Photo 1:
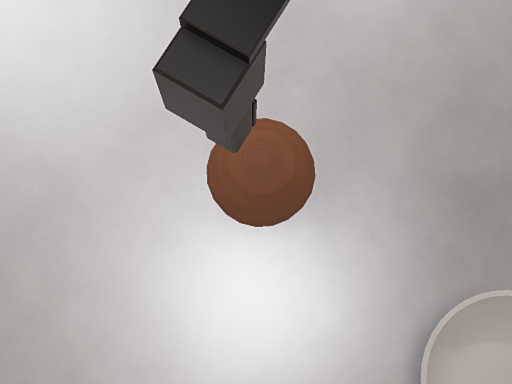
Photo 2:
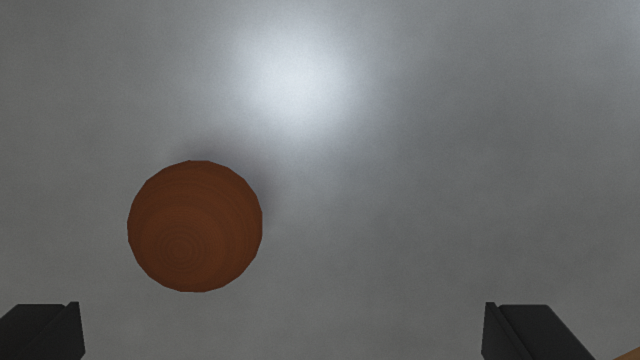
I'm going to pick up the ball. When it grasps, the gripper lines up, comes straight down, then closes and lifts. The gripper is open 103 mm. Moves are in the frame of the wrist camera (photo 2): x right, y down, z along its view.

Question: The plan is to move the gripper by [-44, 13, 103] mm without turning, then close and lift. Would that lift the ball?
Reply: No

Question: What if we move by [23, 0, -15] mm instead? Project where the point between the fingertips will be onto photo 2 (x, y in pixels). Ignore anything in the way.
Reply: [380, 346]

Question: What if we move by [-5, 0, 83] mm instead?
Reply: [286, 269]

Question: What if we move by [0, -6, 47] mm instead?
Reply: [292, 271]

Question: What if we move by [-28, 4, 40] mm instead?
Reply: [207, 303]
